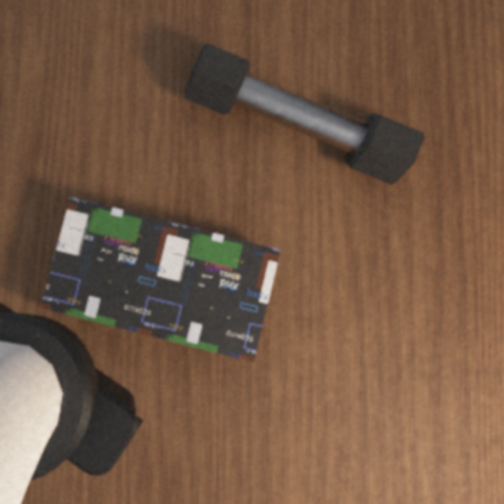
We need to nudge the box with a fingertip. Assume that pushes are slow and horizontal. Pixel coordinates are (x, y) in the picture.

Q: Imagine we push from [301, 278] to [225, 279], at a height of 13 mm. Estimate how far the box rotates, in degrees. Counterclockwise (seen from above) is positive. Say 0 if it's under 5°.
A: 0
